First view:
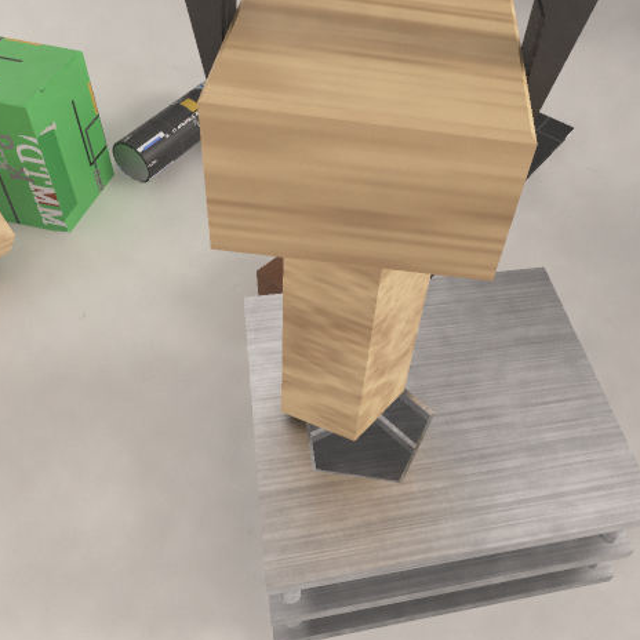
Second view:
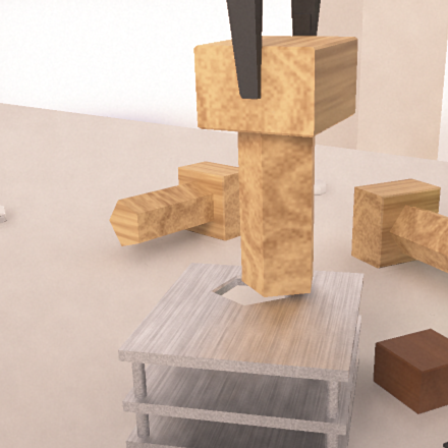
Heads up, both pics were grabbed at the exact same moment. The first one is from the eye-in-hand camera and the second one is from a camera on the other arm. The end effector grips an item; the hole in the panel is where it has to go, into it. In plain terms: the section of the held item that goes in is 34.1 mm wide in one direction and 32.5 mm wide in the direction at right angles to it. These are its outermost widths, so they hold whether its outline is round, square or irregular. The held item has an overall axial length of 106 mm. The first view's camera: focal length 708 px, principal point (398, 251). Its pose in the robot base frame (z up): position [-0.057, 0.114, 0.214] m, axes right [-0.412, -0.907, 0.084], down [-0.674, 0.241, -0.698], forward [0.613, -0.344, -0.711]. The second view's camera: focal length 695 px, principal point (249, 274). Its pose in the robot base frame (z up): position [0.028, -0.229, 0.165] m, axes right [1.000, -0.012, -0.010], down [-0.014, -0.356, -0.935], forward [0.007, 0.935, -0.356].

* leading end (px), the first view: (339, 384)
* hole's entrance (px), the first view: (365, 422)
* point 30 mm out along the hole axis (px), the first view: (371, 356)
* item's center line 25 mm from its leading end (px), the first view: (346, 327)
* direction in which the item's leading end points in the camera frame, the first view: [-0.12, 0.70, 0.71]
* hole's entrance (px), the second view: (253, 289)
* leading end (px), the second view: (280, 282)
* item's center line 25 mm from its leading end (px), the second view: (280, 231)
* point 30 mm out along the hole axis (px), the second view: (252, 226)
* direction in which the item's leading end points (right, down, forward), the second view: [0.02, 0.92, 0.39]
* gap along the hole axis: 2.1 mm
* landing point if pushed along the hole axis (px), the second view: (280, 286)
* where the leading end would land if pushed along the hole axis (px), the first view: (339, 388)

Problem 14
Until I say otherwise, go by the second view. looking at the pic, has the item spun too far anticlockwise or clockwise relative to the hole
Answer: clockwise

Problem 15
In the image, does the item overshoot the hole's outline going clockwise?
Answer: Yes.

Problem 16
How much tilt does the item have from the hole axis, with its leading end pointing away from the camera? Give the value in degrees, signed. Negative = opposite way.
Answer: +2

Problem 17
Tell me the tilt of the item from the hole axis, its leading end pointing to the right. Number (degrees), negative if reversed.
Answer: +1

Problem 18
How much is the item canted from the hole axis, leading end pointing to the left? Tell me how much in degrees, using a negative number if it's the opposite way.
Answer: -1

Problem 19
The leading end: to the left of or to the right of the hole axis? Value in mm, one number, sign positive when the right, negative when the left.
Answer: +12.6

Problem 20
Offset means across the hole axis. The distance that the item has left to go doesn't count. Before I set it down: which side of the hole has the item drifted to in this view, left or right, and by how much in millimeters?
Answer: Right, 12.6 millimeters

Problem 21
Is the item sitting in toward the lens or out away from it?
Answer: out

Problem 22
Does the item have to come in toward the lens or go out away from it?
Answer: in

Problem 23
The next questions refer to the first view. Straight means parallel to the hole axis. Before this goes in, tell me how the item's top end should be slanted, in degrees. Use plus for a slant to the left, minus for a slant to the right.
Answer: +2°

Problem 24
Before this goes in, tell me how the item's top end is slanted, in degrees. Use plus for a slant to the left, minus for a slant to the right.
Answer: -2°

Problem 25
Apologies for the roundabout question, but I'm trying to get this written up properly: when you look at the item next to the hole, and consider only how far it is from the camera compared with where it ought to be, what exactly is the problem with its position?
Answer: It's too far from the camera

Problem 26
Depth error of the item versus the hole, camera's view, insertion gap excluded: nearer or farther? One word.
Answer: farther
